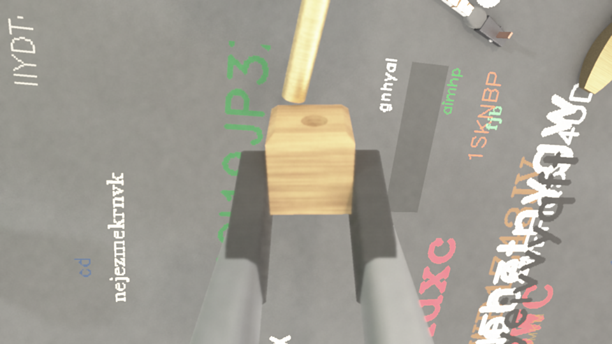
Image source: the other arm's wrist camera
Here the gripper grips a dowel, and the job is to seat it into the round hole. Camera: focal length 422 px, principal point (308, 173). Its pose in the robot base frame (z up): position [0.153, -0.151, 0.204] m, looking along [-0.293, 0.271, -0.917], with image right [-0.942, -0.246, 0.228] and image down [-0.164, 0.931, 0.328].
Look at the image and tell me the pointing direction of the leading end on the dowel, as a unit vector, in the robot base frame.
[-0.08, 0.95, -0.31]

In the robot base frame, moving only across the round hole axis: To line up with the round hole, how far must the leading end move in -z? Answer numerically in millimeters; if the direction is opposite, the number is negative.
-12

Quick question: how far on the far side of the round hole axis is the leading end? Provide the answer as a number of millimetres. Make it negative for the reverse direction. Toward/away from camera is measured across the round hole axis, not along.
+11

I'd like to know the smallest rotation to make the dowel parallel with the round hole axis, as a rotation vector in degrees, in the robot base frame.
[5, 4, 12]

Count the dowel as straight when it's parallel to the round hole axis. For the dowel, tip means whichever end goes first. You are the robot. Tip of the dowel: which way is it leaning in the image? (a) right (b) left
b

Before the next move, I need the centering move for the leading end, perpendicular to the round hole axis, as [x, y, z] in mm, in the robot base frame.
[-3.7, 1.5, 11.6]
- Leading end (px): (293, 97)
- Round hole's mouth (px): (314, 120)
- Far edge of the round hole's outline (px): (314, 115)
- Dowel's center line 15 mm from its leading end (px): (305, 46)
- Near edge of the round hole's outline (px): (314, 126)
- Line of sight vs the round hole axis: 65 degrees
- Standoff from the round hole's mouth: 2 mm
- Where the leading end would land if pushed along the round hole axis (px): (293, 104)
